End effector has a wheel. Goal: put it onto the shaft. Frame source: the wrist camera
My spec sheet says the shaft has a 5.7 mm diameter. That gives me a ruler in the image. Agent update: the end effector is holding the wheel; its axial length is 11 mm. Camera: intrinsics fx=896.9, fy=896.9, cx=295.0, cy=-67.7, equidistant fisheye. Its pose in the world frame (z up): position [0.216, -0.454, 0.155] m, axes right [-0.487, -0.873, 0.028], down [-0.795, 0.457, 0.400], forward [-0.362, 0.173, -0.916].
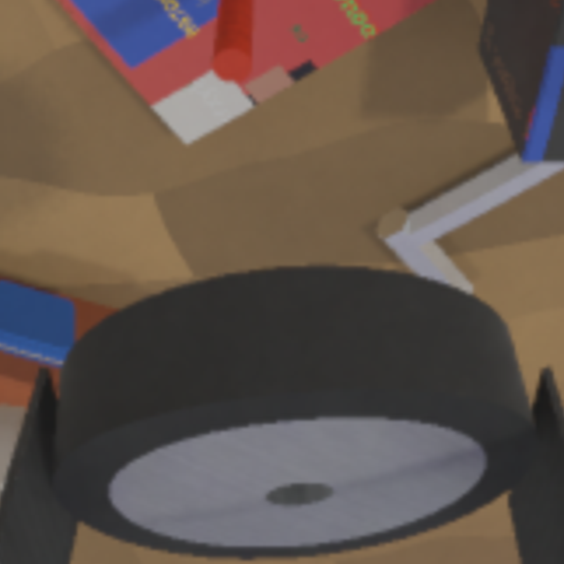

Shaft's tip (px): [232, 66]
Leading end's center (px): [288, 385]
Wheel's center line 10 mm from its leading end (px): [298, 479]
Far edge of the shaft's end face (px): [231, 83]
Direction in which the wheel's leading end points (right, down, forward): [-0.09, -0.56, 0.82]
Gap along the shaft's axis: 54.7 mm
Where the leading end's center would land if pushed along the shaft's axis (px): [280, 78]
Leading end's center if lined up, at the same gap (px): [214, 372]
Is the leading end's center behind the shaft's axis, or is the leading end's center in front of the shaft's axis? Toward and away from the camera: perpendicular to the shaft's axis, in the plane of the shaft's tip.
Behind
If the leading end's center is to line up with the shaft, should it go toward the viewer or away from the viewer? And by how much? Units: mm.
1.8 mm toward
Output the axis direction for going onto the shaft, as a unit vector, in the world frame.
[0.00, 0.00, -1.00]
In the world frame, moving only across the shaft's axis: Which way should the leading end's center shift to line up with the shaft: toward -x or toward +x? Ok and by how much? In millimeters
5.2 mm +x
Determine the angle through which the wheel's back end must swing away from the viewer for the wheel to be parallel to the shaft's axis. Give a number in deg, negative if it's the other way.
-10
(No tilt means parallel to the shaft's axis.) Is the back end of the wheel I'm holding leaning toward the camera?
No.
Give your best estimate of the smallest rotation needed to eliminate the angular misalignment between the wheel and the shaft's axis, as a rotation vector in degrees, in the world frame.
[2, 11, 0]
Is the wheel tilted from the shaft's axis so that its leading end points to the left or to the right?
Left
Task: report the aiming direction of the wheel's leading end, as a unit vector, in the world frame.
[0.19, -0.03, -0.98]
